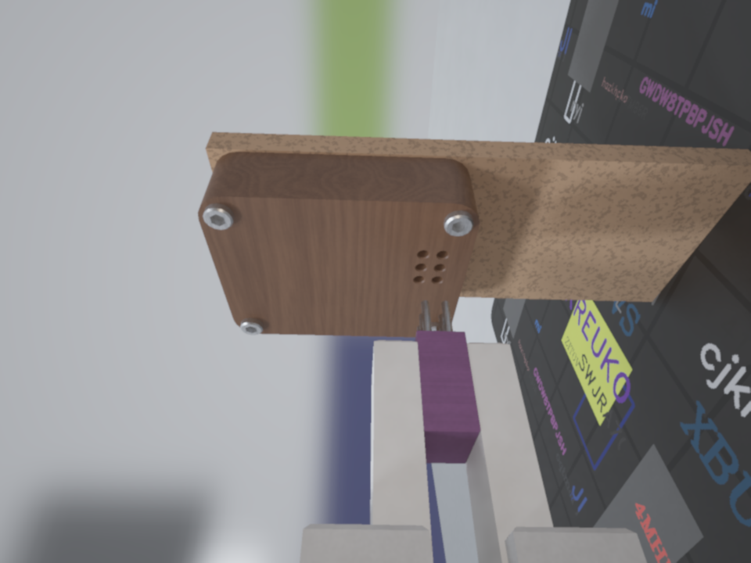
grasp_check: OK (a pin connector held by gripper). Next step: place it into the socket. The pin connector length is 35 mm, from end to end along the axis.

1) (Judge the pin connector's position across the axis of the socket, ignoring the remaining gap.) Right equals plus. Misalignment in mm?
-0.7 mm

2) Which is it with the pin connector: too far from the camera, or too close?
Too far from the camera, 4.1 mm.

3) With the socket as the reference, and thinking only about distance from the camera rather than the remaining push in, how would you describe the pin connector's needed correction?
Closer to the camera

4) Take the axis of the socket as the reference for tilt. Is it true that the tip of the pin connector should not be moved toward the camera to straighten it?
No

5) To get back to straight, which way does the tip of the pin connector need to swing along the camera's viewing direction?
Toward the camera

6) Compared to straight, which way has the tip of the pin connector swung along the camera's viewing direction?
Away from the camera
